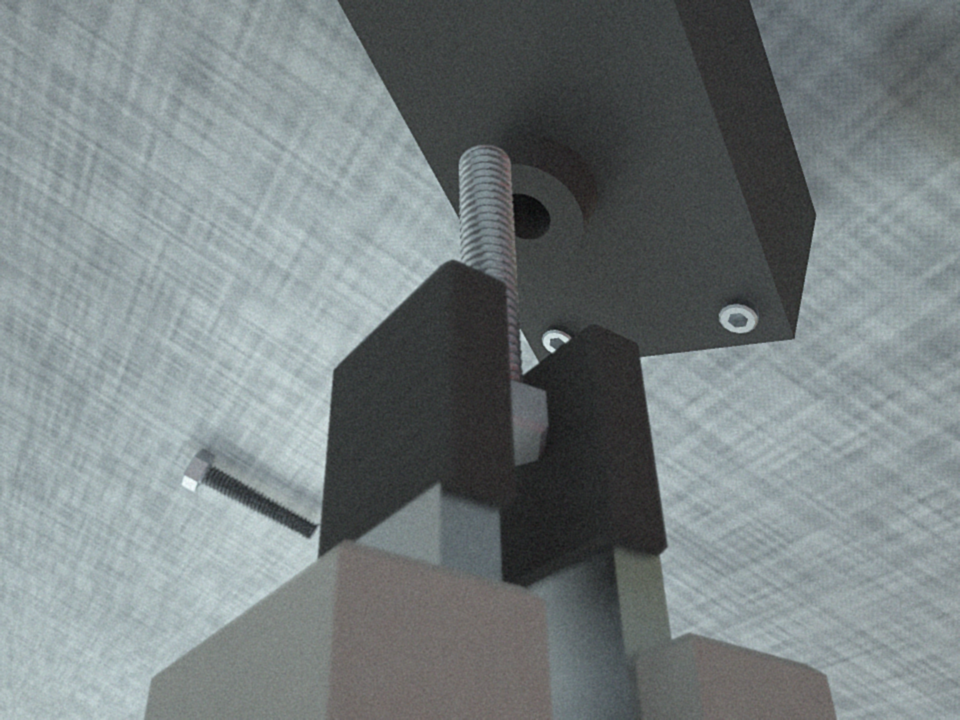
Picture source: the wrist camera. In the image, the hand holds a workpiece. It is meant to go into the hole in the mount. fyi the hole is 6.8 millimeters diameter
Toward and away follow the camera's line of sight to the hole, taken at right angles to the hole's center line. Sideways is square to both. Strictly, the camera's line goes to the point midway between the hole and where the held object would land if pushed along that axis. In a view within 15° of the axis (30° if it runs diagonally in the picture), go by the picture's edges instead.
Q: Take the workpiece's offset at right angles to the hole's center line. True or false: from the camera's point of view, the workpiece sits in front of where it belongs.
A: True
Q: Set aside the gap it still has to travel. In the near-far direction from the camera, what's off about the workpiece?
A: It's too near the camera.
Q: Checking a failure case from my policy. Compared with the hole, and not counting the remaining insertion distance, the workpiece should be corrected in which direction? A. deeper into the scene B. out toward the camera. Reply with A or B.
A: A
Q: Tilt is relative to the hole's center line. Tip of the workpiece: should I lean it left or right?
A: Right.
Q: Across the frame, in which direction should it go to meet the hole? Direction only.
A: right
